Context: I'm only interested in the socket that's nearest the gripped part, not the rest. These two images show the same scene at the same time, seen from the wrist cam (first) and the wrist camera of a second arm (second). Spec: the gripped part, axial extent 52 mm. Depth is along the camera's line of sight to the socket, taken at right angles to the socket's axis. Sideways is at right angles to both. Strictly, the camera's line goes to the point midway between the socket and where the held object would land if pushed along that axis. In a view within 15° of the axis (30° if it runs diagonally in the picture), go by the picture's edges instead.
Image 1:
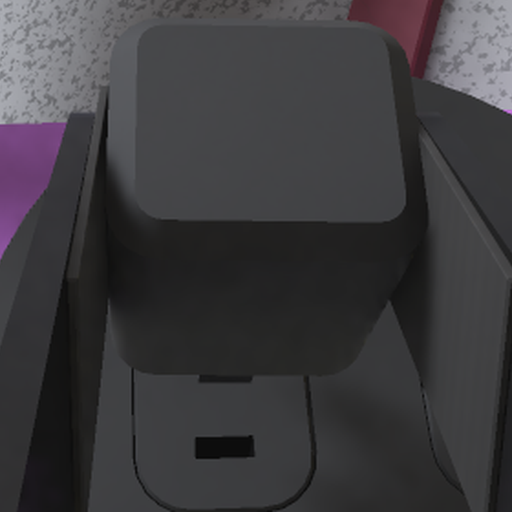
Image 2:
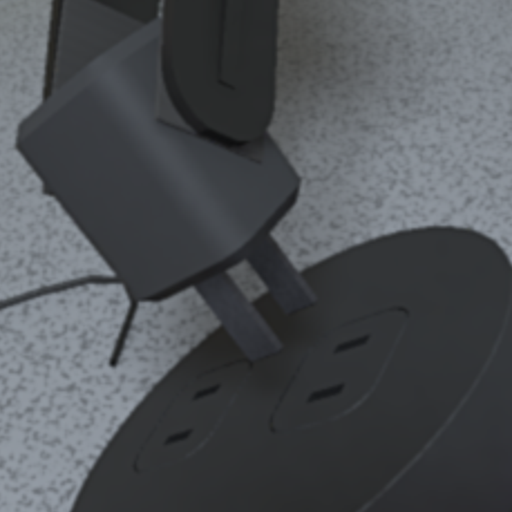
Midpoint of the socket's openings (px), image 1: (221, 397)
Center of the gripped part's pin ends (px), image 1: (222, 326)
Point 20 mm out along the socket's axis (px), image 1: (228, 339)
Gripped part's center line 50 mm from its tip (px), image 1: (264, 128)
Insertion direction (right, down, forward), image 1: [0.00, 0.57, 0.82]
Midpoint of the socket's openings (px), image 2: (338, 368)
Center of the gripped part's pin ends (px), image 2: (286, 331)
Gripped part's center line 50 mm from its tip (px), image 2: (96, 77)
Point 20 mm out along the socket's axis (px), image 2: (270, 278)
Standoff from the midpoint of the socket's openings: 12 mm
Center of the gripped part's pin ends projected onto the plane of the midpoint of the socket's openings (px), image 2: (329, 386)
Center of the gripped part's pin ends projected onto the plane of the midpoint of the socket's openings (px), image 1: (218, 362)

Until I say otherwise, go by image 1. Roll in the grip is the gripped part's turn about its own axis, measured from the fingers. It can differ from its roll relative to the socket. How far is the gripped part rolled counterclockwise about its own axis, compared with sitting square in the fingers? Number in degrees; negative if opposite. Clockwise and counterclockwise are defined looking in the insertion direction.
0

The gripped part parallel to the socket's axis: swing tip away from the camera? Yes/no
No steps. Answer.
No

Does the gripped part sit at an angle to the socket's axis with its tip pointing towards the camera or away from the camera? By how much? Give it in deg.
Away, 3°

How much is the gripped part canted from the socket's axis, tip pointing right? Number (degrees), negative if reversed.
-2

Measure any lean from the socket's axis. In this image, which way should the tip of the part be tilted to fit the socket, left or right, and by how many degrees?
Right, 2 degrees

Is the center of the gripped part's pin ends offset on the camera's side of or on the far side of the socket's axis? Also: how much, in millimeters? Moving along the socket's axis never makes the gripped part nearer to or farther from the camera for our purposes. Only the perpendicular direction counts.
Far side, 5 mm

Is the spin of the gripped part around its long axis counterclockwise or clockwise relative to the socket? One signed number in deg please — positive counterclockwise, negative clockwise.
-2

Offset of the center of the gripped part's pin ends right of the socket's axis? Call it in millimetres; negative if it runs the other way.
-1
